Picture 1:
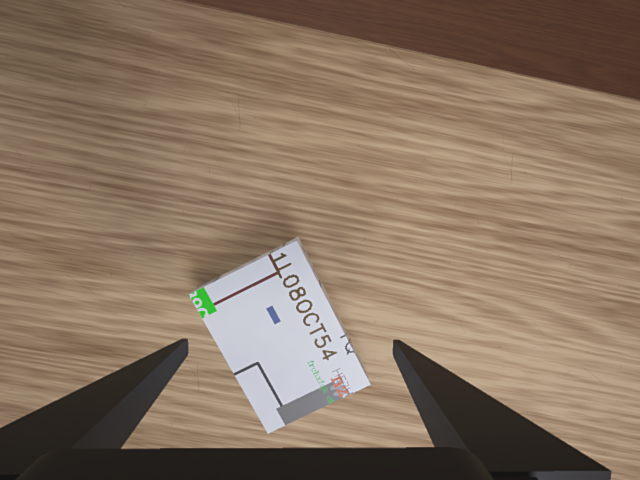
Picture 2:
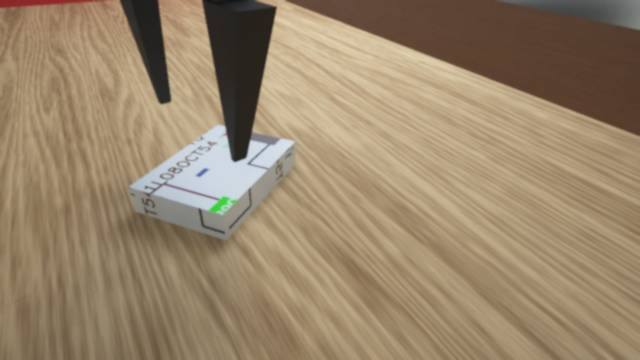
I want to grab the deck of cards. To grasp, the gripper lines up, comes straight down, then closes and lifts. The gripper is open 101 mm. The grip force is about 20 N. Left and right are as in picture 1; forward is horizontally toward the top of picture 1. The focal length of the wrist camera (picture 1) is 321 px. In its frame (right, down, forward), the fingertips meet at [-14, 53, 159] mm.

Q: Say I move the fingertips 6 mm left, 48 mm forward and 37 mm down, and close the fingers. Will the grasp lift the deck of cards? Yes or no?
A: No
